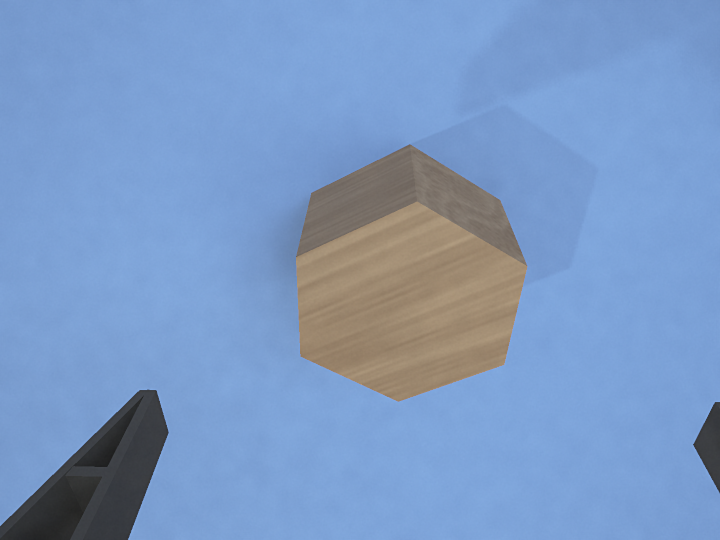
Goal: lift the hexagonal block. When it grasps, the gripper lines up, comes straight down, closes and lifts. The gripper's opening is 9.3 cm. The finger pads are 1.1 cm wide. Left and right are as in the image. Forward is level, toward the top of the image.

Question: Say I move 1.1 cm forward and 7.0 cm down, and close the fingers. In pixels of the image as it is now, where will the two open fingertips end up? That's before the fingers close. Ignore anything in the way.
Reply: (240, 184) and (587, 188)

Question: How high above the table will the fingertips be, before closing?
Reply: 2.2 cm

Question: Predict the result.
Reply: It slips out as the fingers close.
